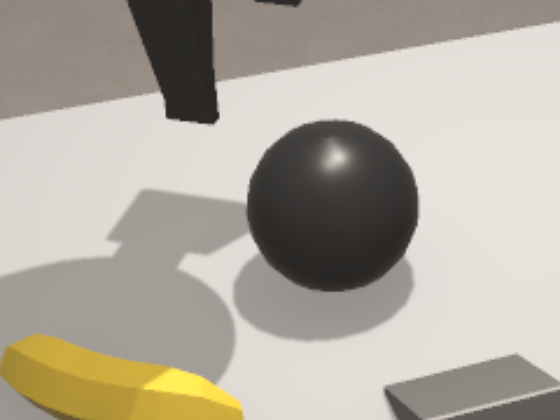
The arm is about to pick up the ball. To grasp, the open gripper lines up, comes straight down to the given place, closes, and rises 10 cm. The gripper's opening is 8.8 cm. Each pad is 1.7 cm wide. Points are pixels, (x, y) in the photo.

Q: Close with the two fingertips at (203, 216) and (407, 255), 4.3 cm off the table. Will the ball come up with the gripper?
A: No.
